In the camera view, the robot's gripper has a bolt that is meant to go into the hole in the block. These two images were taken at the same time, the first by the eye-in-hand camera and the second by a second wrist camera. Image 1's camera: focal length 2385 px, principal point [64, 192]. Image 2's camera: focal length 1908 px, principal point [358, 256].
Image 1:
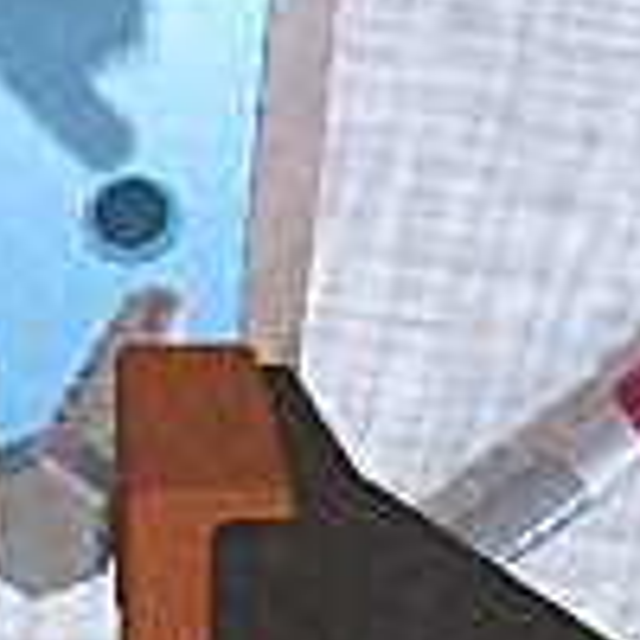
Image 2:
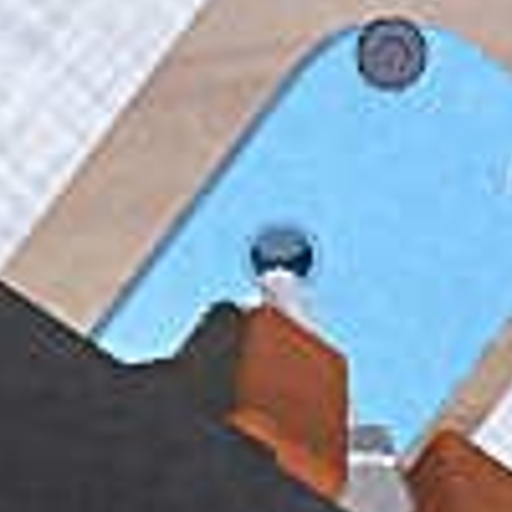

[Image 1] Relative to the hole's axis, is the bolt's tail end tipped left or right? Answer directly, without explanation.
left
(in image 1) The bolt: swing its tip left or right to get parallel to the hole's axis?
left
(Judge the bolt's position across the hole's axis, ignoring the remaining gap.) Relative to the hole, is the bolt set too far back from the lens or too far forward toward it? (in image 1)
Too far forward toward the lens, 1 mm.
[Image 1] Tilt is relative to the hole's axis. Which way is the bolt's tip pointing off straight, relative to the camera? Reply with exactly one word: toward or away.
away
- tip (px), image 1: [154, 318]
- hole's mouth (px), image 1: [132, 219]
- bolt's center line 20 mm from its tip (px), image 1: [95, 423]
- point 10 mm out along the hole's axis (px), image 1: [144, 278]
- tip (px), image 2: [277, 294]
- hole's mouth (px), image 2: [281, 258]
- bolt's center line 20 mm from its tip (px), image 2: [317, 400]
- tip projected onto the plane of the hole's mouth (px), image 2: [276, 266]
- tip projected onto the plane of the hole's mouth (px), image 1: [132, 208]
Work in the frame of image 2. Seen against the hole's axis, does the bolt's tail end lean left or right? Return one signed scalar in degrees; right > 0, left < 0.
+8
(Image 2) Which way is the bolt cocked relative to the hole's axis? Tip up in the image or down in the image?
up
